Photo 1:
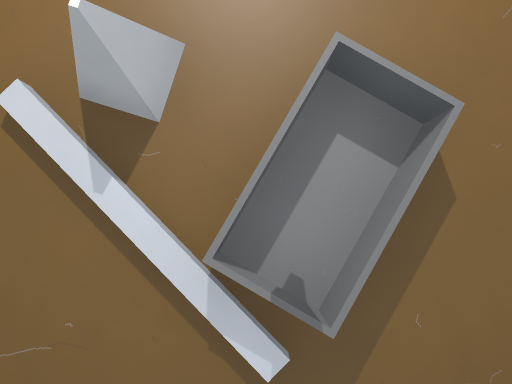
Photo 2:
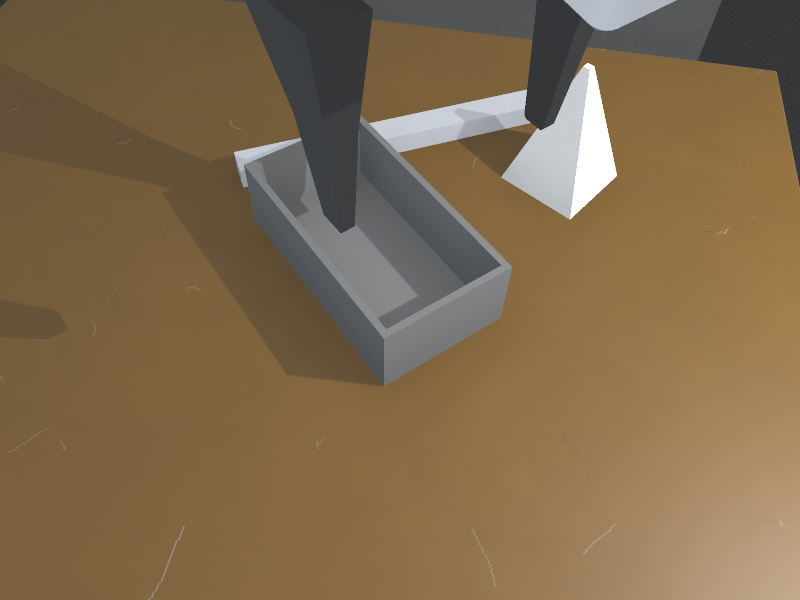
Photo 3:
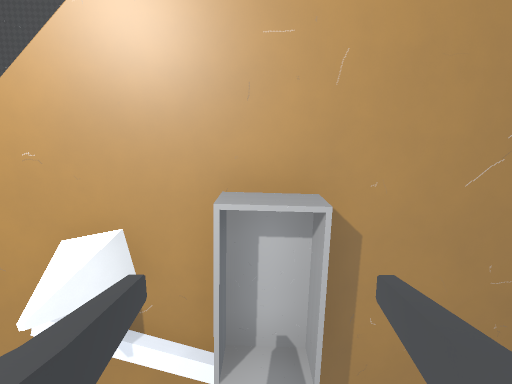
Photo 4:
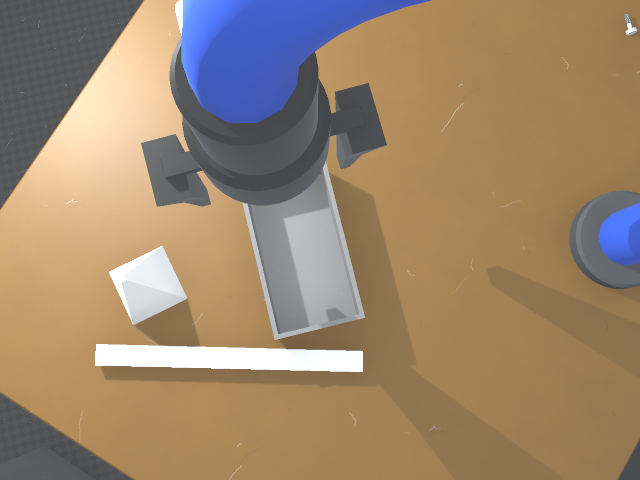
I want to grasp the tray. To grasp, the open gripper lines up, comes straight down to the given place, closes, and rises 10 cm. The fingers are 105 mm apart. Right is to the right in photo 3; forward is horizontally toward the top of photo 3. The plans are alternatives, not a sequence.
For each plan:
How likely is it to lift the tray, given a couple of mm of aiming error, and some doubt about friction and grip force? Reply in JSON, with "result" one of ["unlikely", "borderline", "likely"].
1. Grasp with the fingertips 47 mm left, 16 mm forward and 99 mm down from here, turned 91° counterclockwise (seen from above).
{"result": "unlikely"}
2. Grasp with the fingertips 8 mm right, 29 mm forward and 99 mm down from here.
{"result": "borderline"}
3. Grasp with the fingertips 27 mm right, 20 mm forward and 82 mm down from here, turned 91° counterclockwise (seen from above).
{"result": "likely"}
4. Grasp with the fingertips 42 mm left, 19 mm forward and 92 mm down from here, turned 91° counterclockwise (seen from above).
{"result": "unlikely"}
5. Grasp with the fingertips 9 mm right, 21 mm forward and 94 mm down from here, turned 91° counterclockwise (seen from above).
{"result": "likely"}
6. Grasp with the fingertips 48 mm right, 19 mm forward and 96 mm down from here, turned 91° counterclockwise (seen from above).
{"result": "unlikely"}
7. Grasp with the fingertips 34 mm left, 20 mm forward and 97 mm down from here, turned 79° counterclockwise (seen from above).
{"result": "unlikely"}
